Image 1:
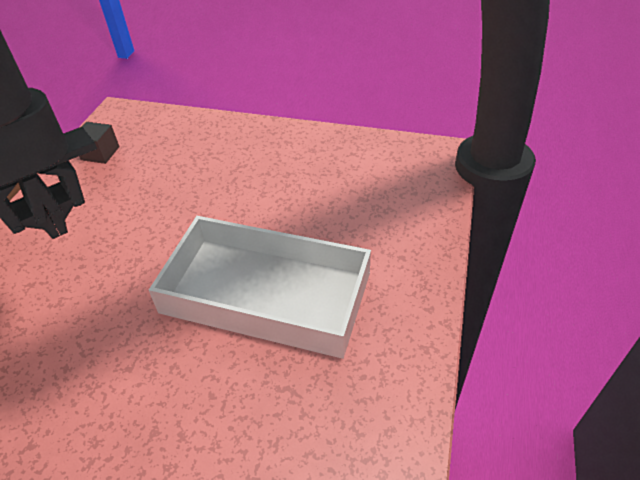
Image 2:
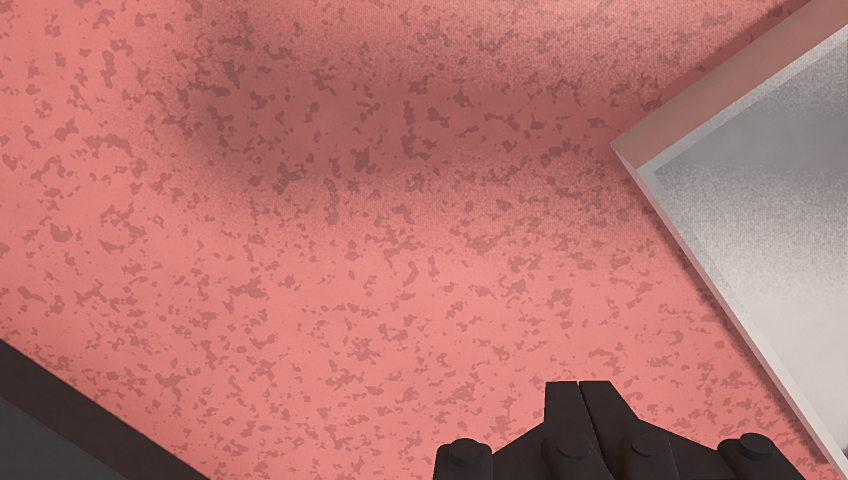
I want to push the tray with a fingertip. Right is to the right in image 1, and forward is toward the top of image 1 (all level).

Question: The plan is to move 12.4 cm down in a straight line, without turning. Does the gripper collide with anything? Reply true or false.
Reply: false
